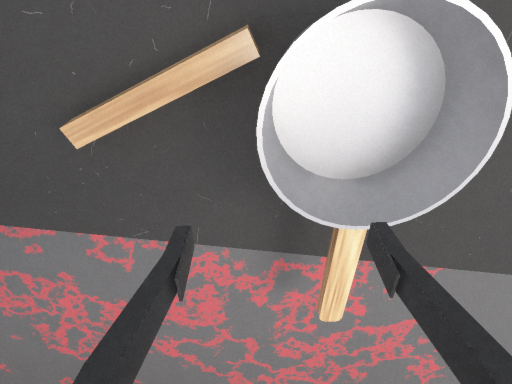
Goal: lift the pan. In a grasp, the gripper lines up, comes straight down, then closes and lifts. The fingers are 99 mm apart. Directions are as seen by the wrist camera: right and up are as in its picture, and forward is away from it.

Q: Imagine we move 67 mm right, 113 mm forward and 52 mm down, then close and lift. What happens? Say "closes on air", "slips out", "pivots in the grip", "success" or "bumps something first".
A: pivots in the grip

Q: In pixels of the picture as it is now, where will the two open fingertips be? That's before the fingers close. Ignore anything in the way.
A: [290, 276] and [398, 274]

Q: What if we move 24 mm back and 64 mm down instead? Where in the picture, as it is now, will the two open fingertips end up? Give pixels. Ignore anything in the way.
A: [183, 373] and [385, 370]

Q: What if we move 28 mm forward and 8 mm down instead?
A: [201, 242] and [353, 240]
